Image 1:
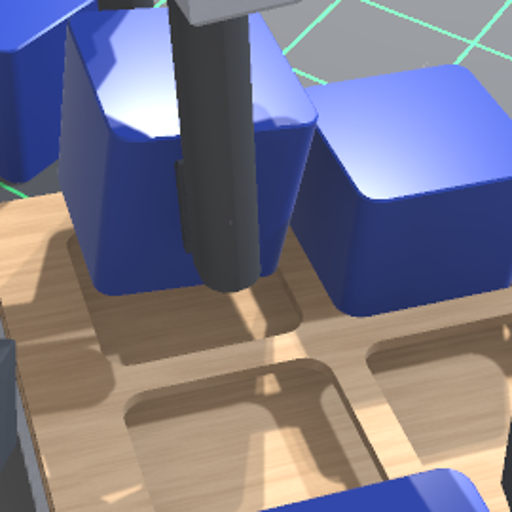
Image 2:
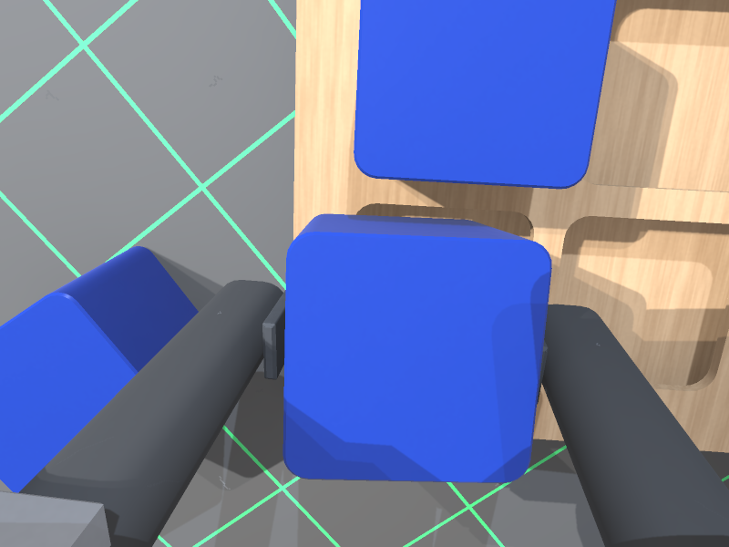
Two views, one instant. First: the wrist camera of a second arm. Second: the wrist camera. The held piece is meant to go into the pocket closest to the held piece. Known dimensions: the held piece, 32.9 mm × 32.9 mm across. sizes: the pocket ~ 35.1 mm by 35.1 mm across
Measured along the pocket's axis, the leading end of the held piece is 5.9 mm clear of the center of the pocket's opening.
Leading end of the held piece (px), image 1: [165, 221]
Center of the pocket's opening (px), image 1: [181, 278]
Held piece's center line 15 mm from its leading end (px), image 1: [175, 155]
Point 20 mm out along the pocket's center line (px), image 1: [182, 189]
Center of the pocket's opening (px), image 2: [436, 294]
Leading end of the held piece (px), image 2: [391, 303]
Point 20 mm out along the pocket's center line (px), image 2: [447, 332]
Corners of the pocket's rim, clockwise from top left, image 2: [353, 201], [537, 212], [512, 379], [345, 367]
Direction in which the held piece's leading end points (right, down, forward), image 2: [-0.03, -0.18, 0.98]
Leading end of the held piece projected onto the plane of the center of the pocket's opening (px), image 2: [391, 293]
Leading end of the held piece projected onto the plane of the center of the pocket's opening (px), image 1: [165, 246]

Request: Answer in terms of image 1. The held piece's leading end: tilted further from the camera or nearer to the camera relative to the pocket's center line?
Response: Further

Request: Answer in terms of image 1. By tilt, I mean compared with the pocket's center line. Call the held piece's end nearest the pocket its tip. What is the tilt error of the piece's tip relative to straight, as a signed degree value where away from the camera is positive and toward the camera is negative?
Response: +2.4°

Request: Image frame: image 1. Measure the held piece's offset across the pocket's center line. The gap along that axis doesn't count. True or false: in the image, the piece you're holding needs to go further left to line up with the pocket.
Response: False

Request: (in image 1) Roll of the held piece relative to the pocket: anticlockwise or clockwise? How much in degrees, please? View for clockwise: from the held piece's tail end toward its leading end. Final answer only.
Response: Anticlockwise, 0.5 deg

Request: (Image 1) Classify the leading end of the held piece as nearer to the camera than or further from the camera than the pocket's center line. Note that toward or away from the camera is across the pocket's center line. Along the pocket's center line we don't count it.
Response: Further

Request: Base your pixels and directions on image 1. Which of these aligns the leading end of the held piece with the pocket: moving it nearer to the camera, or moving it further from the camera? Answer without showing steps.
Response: Nearer
